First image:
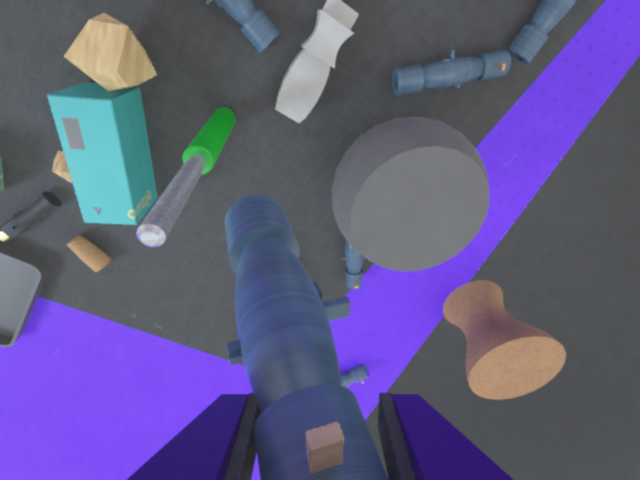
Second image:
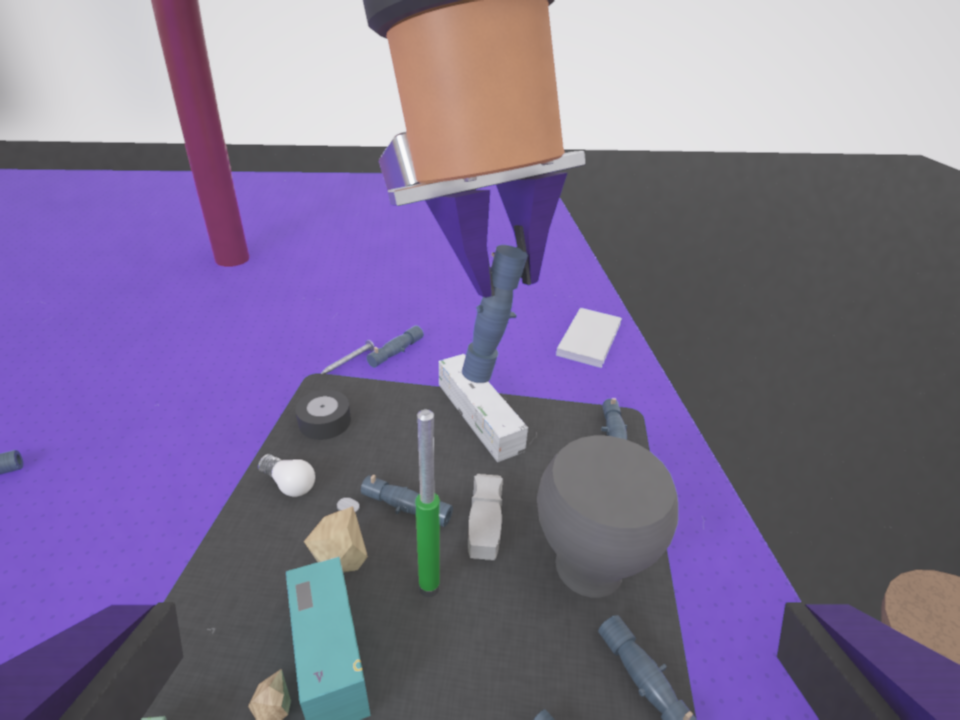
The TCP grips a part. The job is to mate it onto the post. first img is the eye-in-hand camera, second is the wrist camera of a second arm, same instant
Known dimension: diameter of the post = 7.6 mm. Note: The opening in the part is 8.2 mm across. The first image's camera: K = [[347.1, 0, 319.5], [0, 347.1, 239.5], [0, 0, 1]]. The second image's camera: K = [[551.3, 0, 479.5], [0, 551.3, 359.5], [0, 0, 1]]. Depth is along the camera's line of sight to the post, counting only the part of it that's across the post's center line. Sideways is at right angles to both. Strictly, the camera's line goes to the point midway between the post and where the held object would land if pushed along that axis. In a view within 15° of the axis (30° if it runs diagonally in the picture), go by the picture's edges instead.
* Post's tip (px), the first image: [149, 238]
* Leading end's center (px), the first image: [256, 221]
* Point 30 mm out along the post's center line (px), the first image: [100, 316]
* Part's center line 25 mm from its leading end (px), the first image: [273, 287]
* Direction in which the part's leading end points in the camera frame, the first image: [-0.28, -0.55, 0.79]
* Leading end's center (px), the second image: [476, 374]
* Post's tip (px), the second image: [425, 412]
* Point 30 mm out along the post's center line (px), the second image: [424, 361]
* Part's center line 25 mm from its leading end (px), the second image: [488, 332]
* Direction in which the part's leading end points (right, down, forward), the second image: [-0.24, 0.81, 0.53]
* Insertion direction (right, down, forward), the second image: [-0.04, 0.81, 0.59]
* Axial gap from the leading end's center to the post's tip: 7.6 mm
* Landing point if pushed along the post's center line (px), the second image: [475, 386]
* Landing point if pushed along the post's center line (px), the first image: [258, 207]

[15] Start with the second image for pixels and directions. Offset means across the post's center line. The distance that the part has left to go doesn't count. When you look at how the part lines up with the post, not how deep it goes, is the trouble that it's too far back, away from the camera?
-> Yes

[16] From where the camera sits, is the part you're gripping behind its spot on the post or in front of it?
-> Behind

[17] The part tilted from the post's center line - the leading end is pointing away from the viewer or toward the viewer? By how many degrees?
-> 2.4 degrees toward

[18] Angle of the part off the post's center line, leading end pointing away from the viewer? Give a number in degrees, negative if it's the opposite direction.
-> -2.4

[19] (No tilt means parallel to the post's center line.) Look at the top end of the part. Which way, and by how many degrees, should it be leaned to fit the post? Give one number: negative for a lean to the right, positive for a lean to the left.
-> +11.4°
